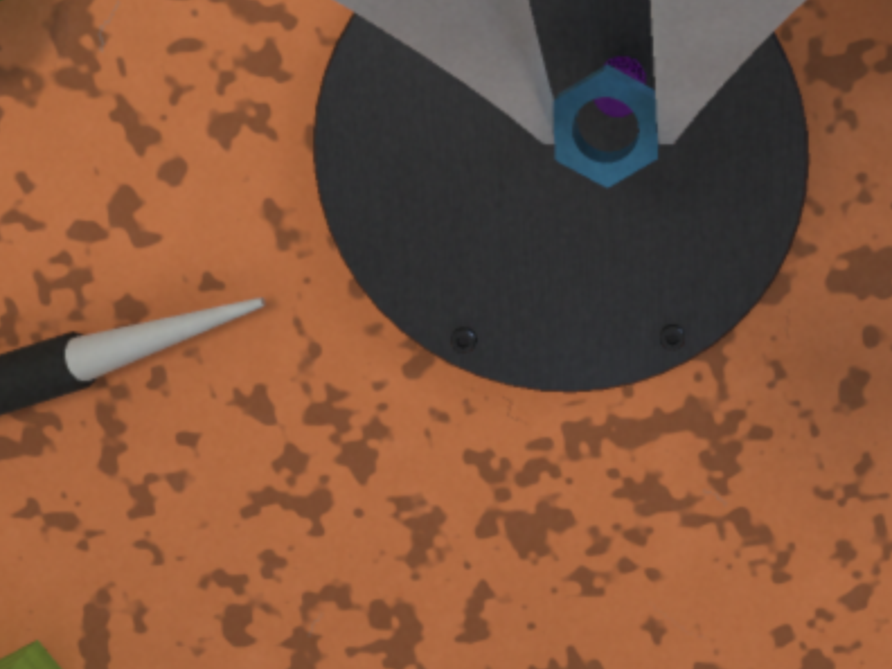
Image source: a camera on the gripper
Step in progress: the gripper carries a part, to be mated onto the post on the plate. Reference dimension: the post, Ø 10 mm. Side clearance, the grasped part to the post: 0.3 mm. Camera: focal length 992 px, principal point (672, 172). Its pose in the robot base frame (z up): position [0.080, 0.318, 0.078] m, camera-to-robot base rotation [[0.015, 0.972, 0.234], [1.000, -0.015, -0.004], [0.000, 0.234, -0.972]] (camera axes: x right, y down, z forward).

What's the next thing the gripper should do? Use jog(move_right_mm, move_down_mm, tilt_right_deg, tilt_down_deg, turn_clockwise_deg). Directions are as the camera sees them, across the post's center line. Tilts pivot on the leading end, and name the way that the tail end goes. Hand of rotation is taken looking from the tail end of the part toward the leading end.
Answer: jog(-0.1, -0.1, 0, 0, 0)
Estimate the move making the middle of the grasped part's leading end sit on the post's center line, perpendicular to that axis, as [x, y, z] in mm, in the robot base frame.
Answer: [-0.1, -0.1, 0.0]
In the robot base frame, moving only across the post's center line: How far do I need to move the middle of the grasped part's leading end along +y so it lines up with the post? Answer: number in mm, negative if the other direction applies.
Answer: -0.1
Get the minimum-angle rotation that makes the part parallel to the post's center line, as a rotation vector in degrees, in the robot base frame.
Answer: [0, 0, 0]
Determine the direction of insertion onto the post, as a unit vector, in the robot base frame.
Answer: [0.00, 0.00, -1.00]
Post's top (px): (617, 93)
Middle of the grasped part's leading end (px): (609, 120)
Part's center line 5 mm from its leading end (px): (607, 126)
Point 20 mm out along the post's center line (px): (611, 111)
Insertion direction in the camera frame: [0.00, -0.23, 0.97]
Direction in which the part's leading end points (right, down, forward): [0.00, -0.23, 0.97]
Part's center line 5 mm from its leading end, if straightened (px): (607, 126)
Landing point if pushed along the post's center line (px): (618, 93)
